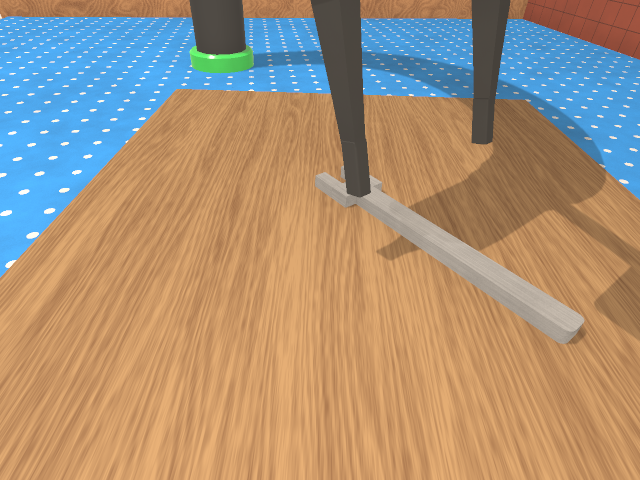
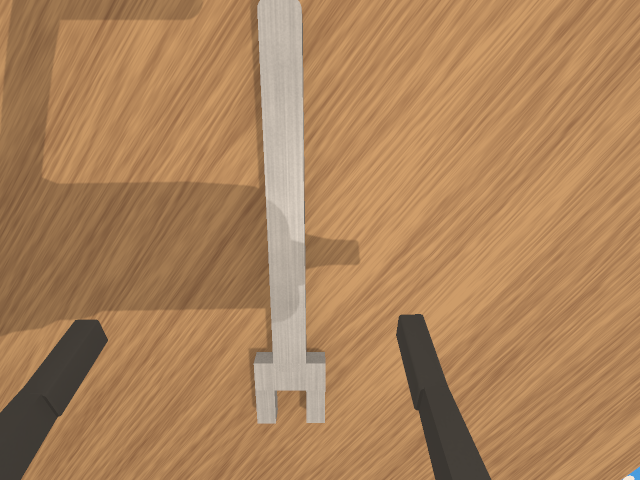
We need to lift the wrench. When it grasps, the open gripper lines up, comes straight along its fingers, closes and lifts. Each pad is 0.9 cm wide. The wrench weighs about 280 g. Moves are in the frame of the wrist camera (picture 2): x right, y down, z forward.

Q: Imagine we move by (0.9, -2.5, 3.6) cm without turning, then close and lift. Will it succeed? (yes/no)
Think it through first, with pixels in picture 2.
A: Open fingertips: (169, 258) and (399, 254)
Their height above the table: 0.3 cm
Way in: clear.
The fingers overlap it by 0.8 cm from their tips.
Width at the pads: 1.5 cm
Once gripped, the pads press on it head-on.
Weight: about 280 g
Center of mass: (287, 264)
The pads can hold that.
Answer: yes
